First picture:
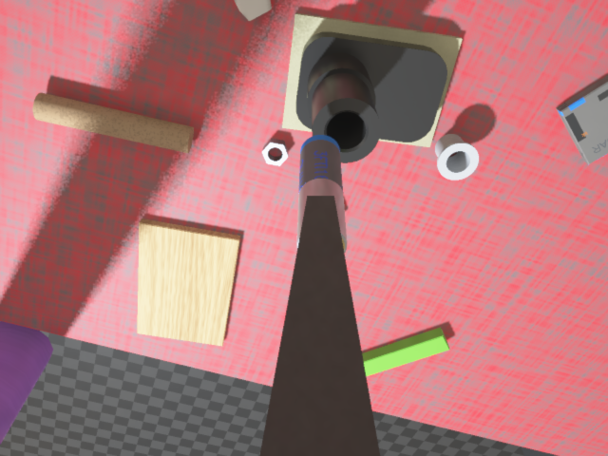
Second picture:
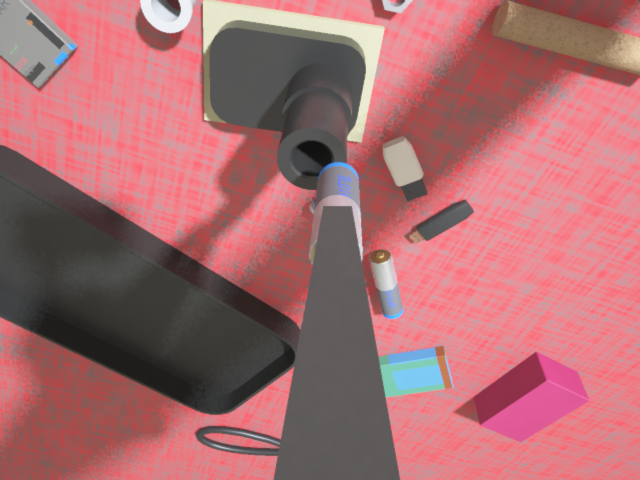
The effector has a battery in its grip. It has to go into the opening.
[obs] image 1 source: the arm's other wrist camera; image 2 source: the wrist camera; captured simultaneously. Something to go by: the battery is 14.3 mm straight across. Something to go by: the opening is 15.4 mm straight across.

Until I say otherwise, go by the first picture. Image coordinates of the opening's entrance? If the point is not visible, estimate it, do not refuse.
(346, 131)

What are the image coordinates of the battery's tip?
(320, 151)

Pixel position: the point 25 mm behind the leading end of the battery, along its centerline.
(320, 193)

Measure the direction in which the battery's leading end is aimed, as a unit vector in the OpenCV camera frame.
[0.01, -0.66, 0.75]

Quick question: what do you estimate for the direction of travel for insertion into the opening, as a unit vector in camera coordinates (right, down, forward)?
[0.01, -0.54, 0.84]

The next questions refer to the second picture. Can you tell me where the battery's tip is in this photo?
(338, 181)

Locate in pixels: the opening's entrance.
(311, 160)

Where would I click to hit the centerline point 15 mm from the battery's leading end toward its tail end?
(337, 199)

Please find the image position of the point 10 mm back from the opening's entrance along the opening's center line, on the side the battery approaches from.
(310, 174)

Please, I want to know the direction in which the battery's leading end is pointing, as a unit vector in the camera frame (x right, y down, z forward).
[0.04, -0.50, 0.86]

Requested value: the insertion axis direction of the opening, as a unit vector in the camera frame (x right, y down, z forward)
[0.05, -0.62, 0.78]

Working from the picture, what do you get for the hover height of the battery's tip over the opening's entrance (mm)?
16.2 mm

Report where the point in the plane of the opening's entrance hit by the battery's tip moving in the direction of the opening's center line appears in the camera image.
(339, 158)

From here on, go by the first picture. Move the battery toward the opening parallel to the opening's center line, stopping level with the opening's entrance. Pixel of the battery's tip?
(319, 134)

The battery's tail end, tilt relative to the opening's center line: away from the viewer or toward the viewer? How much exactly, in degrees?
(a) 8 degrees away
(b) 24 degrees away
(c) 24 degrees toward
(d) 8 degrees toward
a

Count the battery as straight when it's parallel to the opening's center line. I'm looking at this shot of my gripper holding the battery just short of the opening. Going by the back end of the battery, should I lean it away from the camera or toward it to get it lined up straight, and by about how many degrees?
Toward the camera, 8°
